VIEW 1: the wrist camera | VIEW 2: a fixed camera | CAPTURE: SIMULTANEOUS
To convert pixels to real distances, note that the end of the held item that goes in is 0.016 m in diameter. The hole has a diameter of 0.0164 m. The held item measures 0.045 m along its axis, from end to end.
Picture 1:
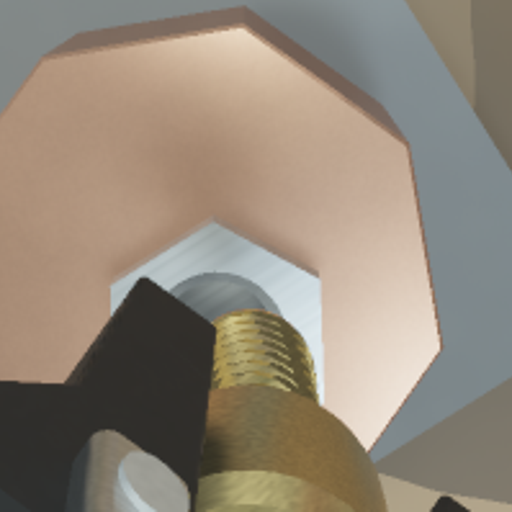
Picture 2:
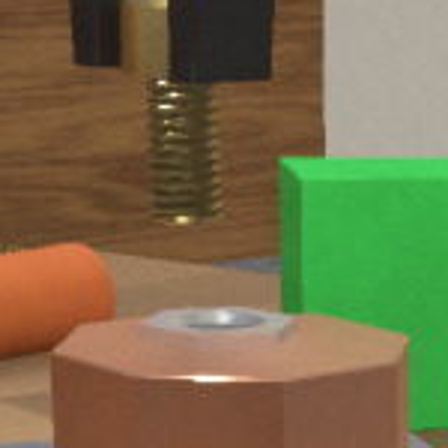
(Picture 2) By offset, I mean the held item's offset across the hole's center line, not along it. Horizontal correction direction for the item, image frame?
right
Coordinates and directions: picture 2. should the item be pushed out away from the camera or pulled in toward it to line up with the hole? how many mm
pushed out away from the camera, 4.3 mm
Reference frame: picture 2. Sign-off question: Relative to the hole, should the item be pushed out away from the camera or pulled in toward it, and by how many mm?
Out away from the camera, 4.3 mm
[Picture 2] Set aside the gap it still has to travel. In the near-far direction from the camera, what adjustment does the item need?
Move it farther from the camera.
